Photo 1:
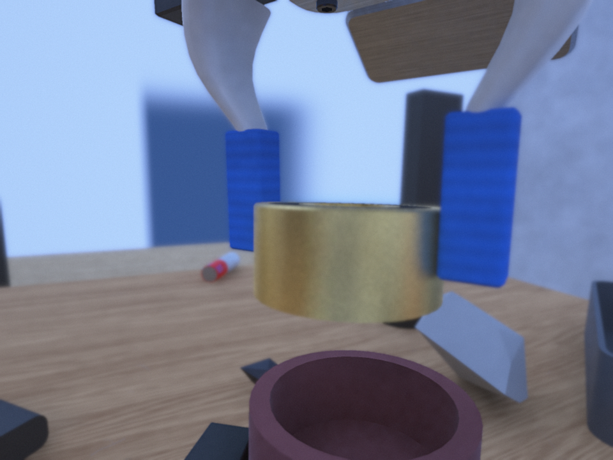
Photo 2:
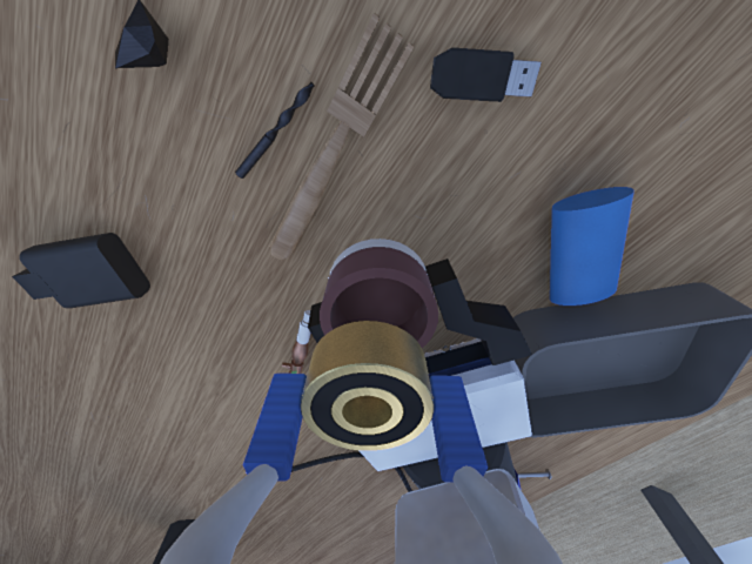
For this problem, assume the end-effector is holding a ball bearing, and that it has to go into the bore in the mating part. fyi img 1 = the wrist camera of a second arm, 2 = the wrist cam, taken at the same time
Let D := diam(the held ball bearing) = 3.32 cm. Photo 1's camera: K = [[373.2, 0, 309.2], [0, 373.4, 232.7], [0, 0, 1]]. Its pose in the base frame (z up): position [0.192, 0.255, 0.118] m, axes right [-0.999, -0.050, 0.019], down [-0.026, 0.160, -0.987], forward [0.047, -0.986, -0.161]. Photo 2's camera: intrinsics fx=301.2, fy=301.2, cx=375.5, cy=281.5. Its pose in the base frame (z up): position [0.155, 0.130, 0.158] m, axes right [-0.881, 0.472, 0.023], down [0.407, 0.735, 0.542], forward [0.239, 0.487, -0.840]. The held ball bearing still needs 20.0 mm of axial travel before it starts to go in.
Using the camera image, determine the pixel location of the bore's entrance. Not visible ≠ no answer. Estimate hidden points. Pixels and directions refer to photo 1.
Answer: (361, 396)
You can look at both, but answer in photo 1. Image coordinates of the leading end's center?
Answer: (345, 290)
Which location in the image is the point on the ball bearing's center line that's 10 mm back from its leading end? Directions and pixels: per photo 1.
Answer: (347, 236)
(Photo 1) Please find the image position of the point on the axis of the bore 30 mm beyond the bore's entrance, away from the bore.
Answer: (367, 236)
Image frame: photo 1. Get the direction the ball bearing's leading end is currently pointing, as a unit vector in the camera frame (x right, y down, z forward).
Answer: [-0.02, 0.99, 0.11]
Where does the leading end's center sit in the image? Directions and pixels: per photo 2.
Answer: (368, 366)
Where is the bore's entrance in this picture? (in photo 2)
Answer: (379, 320)
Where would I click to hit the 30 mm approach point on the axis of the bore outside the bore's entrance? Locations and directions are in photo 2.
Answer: (380, 390)
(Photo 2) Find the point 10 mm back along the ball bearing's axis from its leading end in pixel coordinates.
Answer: (367, 394)
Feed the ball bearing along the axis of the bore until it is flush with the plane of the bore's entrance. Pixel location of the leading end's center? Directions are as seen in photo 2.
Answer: (369, 323)
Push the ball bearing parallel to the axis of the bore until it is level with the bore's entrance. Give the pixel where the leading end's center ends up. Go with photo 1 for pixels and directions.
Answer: (342, 395)
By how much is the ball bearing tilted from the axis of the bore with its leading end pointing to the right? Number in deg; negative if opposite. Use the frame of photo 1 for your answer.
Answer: 0
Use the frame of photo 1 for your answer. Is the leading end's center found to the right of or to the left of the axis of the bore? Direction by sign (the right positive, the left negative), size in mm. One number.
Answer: -4
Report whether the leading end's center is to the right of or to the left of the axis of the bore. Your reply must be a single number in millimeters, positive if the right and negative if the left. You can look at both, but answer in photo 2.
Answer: -3
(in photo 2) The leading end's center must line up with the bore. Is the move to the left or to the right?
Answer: right
